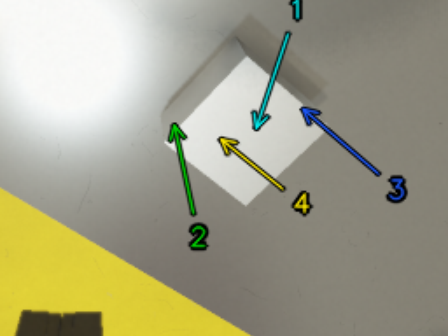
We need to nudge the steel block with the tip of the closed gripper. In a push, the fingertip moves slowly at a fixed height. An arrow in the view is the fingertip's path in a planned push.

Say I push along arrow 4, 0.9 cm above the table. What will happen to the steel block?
It slides, and turns clockwise by about 40° (seen from above).
